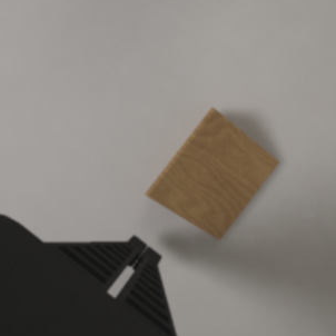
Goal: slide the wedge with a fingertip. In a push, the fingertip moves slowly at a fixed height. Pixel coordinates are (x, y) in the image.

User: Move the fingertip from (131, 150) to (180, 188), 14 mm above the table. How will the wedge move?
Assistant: It slides, and turns counterclockwise by about 30° (seen from above).
